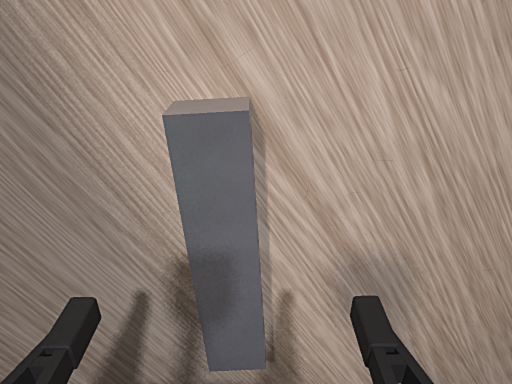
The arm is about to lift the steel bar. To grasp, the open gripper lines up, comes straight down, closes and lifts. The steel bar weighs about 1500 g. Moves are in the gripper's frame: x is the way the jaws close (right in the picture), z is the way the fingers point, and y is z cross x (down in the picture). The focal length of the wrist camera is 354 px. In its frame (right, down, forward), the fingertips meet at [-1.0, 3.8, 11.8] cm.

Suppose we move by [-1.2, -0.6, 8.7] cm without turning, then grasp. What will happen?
It swings in the fingers, since they grip too far from its center of mass.

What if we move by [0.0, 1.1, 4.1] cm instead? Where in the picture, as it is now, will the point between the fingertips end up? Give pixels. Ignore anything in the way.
[232, 255]

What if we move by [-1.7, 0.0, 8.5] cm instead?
[205, 189]
